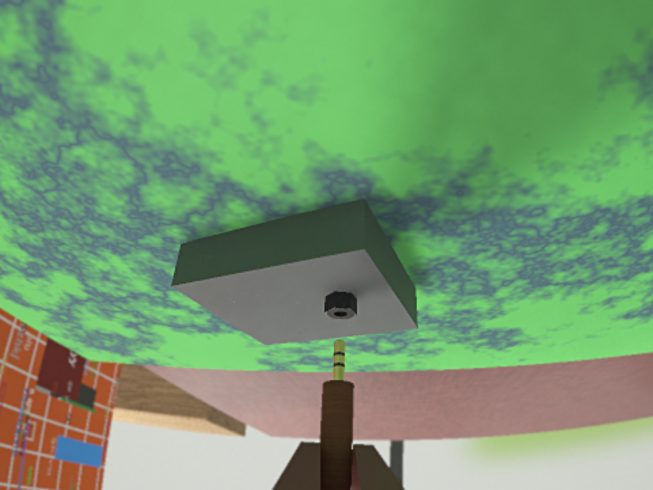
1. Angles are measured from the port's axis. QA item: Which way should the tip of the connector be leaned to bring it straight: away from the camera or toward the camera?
The tip should be leaned 3.3° toward the camera.

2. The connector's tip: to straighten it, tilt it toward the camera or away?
Toward, by 3.3°.

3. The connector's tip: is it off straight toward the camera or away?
Away, by 3.3°.
